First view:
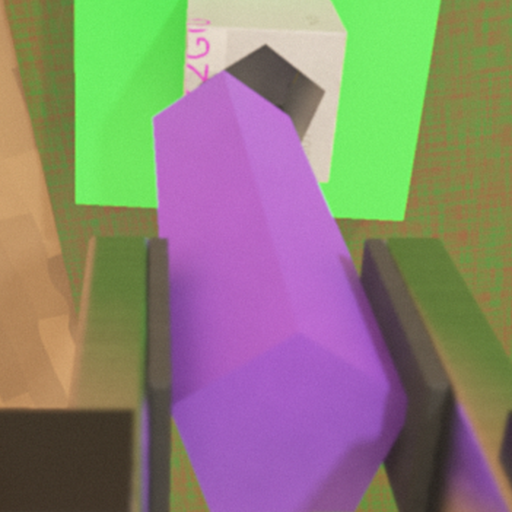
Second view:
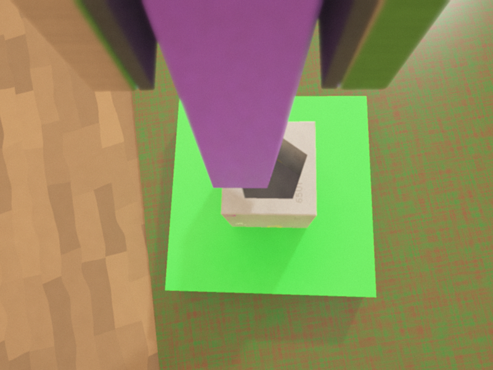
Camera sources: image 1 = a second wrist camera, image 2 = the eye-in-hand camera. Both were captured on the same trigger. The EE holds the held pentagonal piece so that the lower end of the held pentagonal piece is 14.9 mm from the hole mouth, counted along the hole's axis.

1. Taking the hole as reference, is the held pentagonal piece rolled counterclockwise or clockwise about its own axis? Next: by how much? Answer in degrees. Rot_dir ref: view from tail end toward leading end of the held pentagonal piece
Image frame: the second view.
counterclockwise, 1 deg
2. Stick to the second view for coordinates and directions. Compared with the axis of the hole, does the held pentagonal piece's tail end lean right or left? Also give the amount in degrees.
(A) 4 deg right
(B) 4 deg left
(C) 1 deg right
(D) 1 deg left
A
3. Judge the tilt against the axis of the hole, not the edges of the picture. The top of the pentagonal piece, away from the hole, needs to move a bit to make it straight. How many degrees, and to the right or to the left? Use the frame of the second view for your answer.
4° to the left
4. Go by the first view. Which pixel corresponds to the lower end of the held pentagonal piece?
(220, 137)
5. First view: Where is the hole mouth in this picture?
(260, 107)
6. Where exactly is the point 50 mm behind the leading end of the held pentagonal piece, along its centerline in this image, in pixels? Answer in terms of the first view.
(257, 297)
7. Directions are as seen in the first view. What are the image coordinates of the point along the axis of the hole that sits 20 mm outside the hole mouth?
(266, 150)
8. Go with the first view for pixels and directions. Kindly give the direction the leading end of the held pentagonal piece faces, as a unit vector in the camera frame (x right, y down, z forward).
[-0.03, -0.41, 0.91]
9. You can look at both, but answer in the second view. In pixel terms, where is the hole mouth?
(269, 166)
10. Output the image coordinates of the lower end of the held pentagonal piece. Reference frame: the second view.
(240, 152)
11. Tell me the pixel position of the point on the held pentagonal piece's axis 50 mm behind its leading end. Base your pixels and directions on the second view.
(236, 47)
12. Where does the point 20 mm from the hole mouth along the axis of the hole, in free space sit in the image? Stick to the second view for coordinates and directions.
(268, 145)
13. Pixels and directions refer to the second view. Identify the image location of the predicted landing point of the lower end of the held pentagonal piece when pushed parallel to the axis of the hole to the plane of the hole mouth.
(244, 167)
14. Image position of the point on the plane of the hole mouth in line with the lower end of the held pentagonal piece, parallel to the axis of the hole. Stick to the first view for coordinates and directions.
(218, 106)
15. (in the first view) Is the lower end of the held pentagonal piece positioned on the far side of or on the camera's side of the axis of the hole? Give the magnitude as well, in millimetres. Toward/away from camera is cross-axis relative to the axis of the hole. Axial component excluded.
camera's side, 1.1 mm
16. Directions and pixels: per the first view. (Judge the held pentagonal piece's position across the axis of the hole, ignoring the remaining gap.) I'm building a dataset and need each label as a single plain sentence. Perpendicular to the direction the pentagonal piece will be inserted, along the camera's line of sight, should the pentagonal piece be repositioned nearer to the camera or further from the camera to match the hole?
It should be repositioned further from the camera.
